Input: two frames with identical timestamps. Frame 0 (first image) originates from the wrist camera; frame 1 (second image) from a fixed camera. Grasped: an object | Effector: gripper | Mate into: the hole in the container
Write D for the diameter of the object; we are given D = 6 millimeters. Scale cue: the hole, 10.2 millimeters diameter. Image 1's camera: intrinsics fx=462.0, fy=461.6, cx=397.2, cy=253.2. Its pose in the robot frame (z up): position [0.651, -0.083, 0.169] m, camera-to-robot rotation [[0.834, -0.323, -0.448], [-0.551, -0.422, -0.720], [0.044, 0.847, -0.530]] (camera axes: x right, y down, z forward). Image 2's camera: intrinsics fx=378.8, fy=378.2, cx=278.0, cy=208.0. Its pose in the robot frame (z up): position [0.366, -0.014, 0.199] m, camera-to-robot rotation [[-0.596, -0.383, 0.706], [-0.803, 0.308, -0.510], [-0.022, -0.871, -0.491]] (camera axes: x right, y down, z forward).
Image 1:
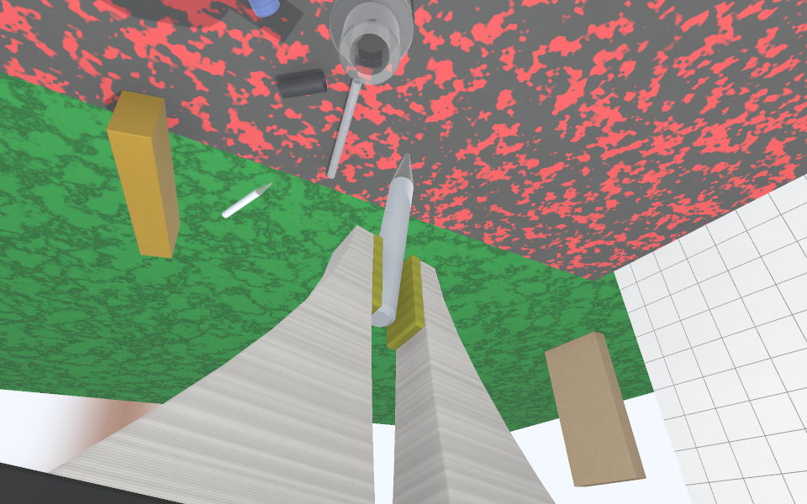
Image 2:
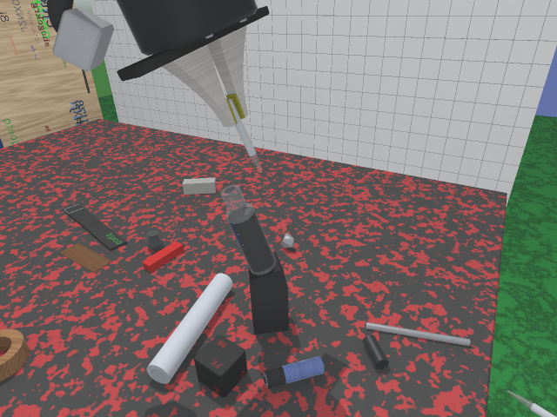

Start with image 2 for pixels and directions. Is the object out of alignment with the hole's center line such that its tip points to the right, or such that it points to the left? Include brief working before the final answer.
Tip at (261, 172)
30 mm back along its center line: (247, 141)
If it were straight, that would be at (248, 139)
The difference has a component of 2.8 px to the left
At about 1.3 px/mm, that's 2.8 / 1.3 = 2.2 mm
Its rear end leans asin(2.2 / 30) = 4° that way, so its tip points to the right
Answer: right
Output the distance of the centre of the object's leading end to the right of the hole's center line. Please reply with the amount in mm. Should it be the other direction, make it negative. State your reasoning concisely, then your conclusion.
Tip at (261, 172), hole at (229, 189)
Gap along the axis ≈ 1.6 mm
Pushed straight in, it lands at (262, 174)
Its miss has a component of 35.9 px to the right
Scale that way ≈ 1.24 px/mm
Offset = 35.9 / 1.24 = 29.0 mm
Answer: 29.0
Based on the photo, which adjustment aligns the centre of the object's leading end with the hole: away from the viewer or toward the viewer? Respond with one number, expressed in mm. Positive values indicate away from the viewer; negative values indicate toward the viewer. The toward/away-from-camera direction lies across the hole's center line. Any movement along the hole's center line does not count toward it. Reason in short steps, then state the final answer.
Image 2: tip at (261, 172), hole at (229, 189)
Image 1: tip at (407, 154), hole at (369, 54)
Let g be the gap along the axis, d the offset away from image 2's camera, and s the offset to the right in image 2
s ≈ 29.0 mm
In image 2 it looks 2.7 mm out along the axis: 0.91 g + 0.42 d - 0.02 s = 2.7
In image 1 it looks 13.3 mm across the axis (right is positive): 0.95 d + 0.31 s = 13.3
Solving: g = 1.5 mm, d = 4.5 mm
Answer: -4.5
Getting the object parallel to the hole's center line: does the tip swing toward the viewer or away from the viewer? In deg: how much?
6° toward
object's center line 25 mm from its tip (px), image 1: (399, 200)
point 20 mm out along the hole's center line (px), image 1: (367, 85)
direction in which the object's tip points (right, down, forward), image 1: [0.10, -0.62, 0.78]
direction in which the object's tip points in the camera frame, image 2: [0.34, 0.73, 0.59]
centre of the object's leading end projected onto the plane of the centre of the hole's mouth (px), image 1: (407, 152)
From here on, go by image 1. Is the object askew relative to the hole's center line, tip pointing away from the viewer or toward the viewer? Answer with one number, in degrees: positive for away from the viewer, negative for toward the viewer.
3
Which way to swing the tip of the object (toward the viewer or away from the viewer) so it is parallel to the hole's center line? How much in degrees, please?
3° toward
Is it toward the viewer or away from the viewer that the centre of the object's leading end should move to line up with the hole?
toward
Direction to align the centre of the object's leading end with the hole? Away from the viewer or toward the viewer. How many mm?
27.6 mm toward
